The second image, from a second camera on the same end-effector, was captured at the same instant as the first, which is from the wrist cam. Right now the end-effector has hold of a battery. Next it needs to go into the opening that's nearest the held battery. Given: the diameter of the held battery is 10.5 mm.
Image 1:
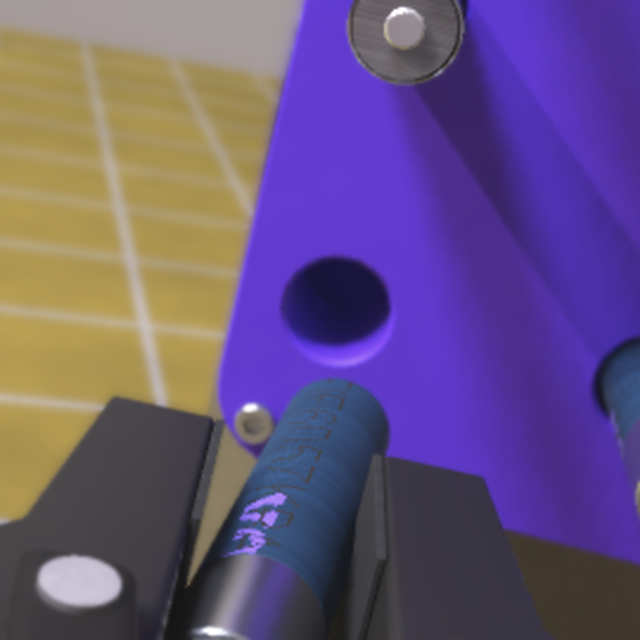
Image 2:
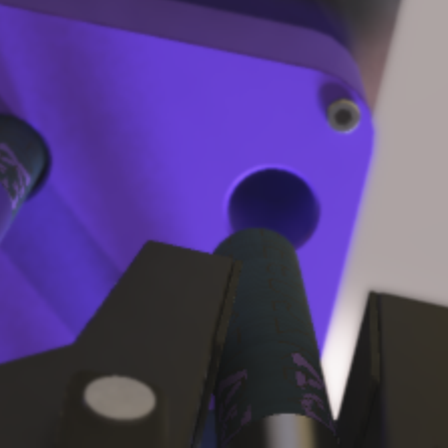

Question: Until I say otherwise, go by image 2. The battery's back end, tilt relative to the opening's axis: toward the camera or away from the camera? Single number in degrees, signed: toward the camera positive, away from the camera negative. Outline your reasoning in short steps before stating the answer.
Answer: Tip at (253, 269)
30 mm back along its center line: (276, 437)
If it were straight, that would be at (247, 431)
The difference has a component of 6.9 px away from the camera
At about 10.46 px/mm, that's 6.9 / 10.46 = 0.7 mm
Its back end leans asin(0.7 / 30) = 1° that way, so its tip points toward the camera
Answer: -1
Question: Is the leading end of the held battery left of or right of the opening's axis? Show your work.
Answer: Tip at (253, 269), opening at (271, 211)
Gap along the axis ≈ 23.7 mm
Pushed straight in, it lands at (256, 187)
Its miss has a component of 15.9 px left
Scale that way ≈ 7.36 px/mm
Offset = 15.9 / 7.36 = 2.2 mm
Answer: left
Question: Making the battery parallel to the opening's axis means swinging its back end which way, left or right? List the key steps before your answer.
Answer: Tip at (253, 269)
30 mm back along its center line: (276, 437)
If it were straight, that would be at (247, 431)
The difference has a component of 29.4 px right
At about 11.59 px/mm, that's 29.4 / 11.59 = 2.5 mm
Its back end leans asin(2.5 / 30) = 5° that way, so its tip points left
Answer: left
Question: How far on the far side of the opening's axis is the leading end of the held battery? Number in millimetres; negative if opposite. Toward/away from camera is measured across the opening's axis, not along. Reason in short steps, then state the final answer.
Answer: Image 2: tip at (253, 269), opening at (271, 211)
Image 1: tip at (336, 429), opening at (337, 311)
Let g be the gap along the axis, d the offset away from image 2's camera, and s the offset to the right in image 2
s ≈ -2.2 mm
In image 2 it looks 6.3 mm out along the axis: 0.4 g + 0.92 d + 0.02 s = 6.3
In image 1 it looks 10.8 mm out along the axis: 0.34 g - 0.92 d + 0.2 s = 10.8
Solving: g = 23.8 mm, d = -3.4 mm
Answer: -3.4
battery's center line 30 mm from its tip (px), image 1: (266, 592)
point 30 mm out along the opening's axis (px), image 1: (308, 420)
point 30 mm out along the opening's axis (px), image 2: (271, 325)
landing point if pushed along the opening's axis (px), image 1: (355, 341)
